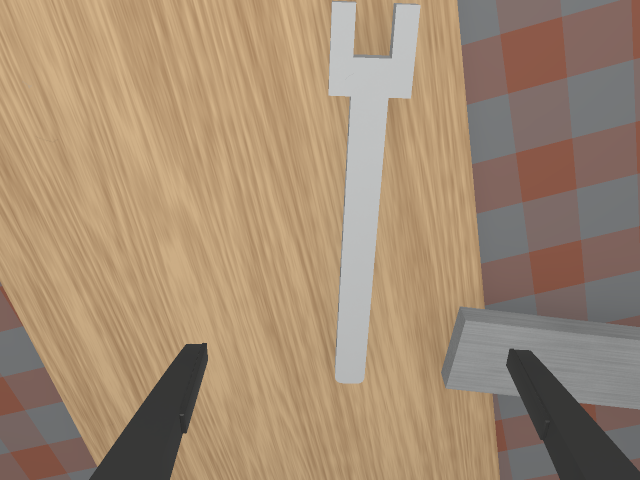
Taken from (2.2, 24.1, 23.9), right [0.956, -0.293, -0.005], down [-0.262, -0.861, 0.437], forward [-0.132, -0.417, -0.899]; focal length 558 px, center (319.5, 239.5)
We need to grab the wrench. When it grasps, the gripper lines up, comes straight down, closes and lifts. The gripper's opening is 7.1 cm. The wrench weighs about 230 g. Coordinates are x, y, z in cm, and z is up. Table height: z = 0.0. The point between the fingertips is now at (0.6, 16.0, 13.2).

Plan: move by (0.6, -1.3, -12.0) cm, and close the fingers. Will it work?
No

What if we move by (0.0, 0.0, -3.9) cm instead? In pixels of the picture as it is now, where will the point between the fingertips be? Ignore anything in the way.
(350, 272)

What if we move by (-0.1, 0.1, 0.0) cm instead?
(351, 350)

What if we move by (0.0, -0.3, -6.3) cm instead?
(349, 244)

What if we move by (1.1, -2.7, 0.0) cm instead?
(427, 425)
